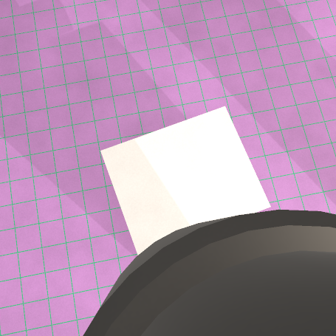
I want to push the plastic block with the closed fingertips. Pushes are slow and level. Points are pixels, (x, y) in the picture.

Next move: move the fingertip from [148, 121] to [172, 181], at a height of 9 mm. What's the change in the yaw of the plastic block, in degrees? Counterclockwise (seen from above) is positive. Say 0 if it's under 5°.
0
